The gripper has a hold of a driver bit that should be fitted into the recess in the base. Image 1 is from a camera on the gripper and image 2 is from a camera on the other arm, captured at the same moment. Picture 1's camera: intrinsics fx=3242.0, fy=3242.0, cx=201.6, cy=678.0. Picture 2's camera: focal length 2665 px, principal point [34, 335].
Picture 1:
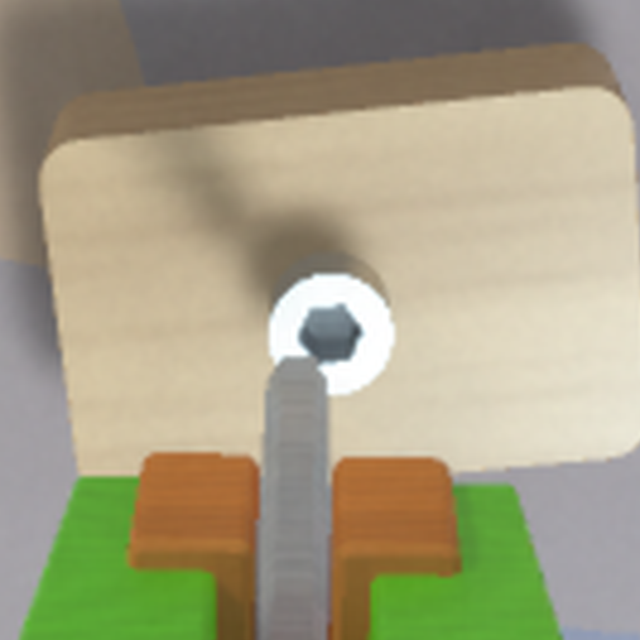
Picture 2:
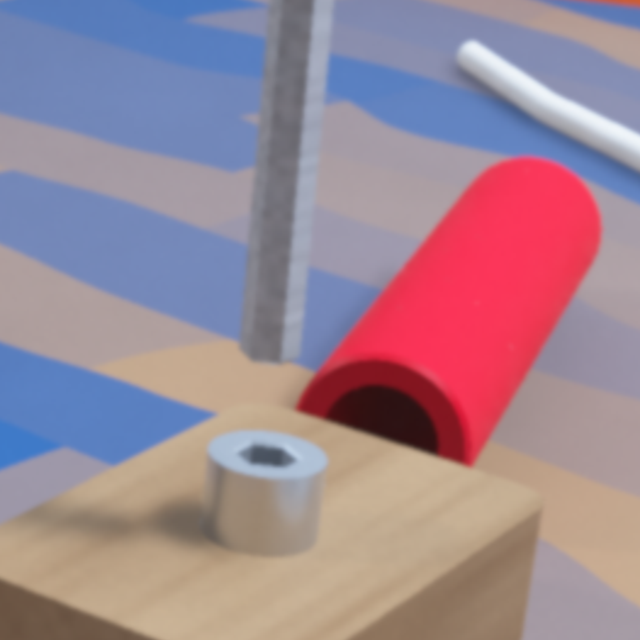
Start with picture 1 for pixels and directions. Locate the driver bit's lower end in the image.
[298, 380]
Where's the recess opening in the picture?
[330, 335]
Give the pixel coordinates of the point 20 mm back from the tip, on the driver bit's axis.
[296, 468]
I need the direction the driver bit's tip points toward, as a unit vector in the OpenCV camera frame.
[0.03, -0.37, 0.93]
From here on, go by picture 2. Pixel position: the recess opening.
[267, 454]
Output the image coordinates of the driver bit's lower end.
[268, 356]
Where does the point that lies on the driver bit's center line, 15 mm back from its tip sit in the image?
[287, 157]
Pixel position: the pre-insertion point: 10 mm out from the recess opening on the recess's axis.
[282, 328]
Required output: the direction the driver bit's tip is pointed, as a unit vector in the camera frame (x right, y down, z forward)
[-0.06, 0.94, 0.34]
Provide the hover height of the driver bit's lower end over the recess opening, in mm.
9
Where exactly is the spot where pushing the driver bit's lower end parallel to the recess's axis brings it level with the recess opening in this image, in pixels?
[256, 464]
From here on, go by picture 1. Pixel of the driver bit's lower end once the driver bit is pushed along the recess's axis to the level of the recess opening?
[298, 344]
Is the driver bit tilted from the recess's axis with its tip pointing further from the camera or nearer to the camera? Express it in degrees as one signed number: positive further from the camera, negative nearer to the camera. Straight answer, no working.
1
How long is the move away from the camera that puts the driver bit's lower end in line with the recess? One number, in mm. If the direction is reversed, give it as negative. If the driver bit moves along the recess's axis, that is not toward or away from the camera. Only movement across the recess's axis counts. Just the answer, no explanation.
-1
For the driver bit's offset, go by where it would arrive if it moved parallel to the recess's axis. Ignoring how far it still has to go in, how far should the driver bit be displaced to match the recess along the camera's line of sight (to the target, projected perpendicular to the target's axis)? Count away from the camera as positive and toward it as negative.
-1 mm
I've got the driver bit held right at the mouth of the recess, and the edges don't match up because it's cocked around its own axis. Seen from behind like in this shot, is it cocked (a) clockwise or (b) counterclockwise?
a
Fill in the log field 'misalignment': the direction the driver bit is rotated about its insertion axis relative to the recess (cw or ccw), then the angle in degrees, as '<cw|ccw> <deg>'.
cw 7
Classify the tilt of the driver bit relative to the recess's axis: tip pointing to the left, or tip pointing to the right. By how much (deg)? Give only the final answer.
0°
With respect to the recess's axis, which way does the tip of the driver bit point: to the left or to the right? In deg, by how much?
0°
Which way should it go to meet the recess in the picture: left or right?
Right
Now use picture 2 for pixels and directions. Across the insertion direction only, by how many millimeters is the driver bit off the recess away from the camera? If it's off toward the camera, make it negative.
-2 mm
